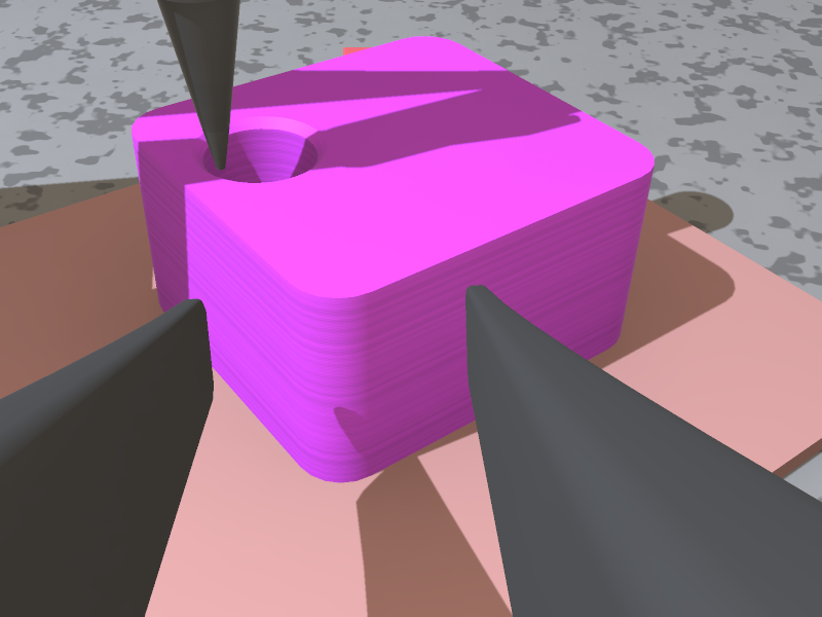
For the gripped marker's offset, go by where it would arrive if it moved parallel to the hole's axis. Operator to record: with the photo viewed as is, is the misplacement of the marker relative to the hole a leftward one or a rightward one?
Leftward

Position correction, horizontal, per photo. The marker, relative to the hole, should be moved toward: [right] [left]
Right

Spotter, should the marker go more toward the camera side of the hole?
No

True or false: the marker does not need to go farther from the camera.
False

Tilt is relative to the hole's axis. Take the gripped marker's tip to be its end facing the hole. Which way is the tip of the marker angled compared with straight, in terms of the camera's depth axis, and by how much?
Away from the camera, 3°

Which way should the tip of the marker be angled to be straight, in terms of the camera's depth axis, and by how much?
Toward the camera, 3°

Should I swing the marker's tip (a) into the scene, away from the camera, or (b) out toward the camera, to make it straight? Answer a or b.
b
